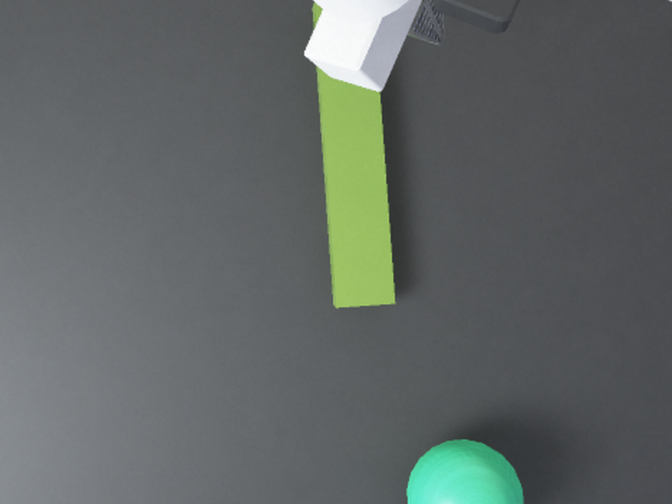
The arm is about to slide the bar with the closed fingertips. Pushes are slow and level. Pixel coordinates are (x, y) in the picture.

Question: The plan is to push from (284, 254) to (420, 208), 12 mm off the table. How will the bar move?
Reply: It slides, and turns counterclockwise by about 30° (seen from above).
